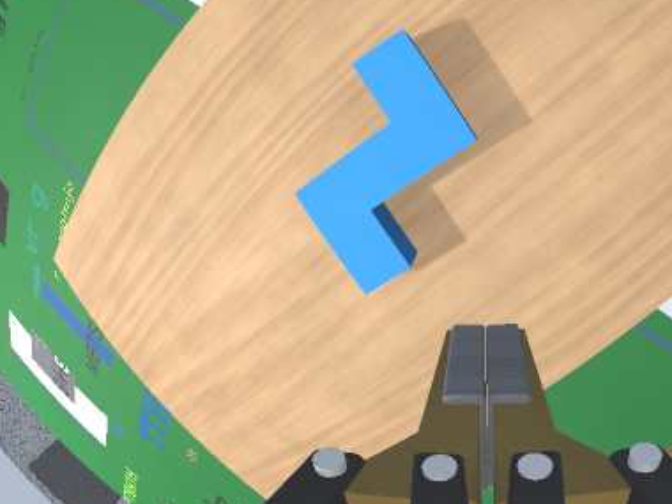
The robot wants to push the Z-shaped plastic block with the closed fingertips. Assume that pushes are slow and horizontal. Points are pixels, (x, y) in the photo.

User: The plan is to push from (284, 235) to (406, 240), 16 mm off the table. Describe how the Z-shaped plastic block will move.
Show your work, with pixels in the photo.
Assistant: In the photo, it goes mostly right.
The center of mass is at (385, 164).
The push's line passes below the center of mass.
Pushing right, below the center of mass, turns it counterclockwise.
Answer: It slides, and turns counterclockwise by about 35° (seen from above).
